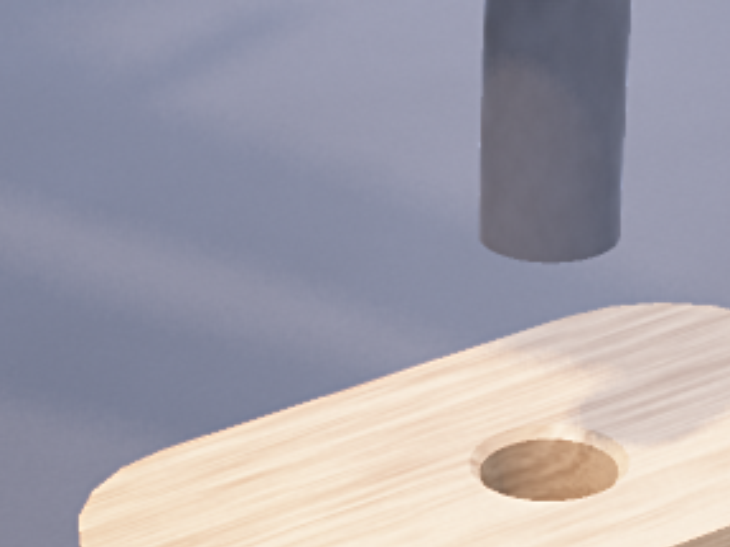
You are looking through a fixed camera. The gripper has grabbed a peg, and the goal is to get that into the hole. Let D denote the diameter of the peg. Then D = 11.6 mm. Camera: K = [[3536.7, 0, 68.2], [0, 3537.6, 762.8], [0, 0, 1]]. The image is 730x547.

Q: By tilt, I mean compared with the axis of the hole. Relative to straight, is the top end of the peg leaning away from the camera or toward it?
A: It leans 2 degrees away from the camera.
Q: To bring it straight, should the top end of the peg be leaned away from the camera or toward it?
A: Lean it 2 degrees toward the camera.
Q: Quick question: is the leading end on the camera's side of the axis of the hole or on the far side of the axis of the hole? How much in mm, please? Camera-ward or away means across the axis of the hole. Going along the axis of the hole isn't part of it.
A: 1 mm to the camera's side
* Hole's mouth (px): (549, 462)
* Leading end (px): (548, 234)
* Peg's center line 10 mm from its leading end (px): (553, 118)
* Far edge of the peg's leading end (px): (548, 207)
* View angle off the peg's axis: 67 degrees
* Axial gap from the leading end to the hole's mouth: 22 mm
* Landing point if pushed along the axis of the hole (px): (546, 468)
